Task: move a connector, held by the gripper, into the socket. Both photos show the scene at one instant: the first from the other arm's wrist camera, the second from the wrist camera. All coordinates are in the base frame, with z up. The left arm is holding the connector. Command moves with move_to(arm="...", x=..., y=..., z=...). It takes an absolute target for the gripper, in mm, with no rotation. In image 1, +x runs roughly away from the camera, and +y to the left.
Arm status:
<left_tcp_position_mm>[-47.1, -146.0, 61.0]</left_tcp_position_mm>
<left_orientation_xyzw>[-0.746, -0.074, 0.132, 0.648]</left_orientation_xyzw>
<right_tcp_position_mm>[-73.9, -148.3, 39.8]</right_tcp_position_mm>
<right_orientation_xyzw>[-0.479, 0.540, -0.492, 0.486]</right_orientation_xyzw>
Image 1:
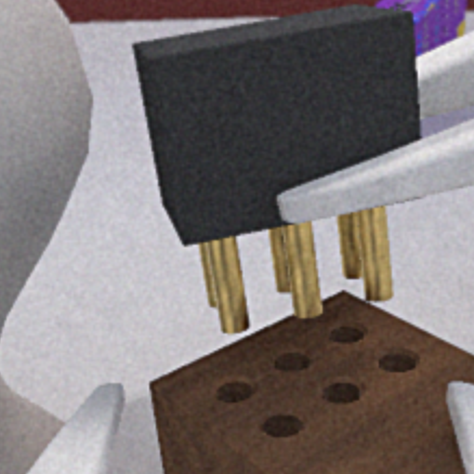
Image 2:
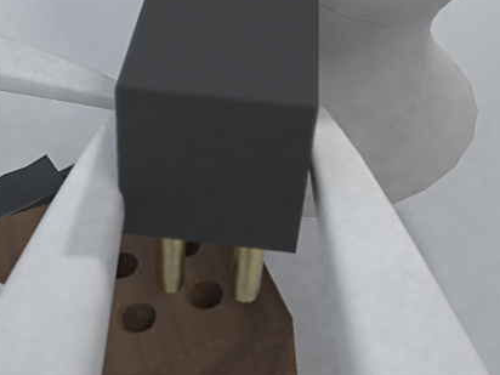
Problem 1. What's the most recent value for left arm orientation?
[-0.746, -0.074, 0.132, 0.648]
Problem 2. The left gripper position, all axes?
[-47.1, -146.0, 61.0]
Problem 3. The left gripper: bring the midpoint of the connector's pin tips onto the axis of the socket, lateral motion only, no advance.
move_to(arm="left", x=-59.0, y=-147.5, z=61.0)
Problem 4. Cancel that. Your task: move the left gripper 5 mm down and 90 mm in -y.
move_to(arm="left", x=-47.1, y=-236.0, z=56.0)
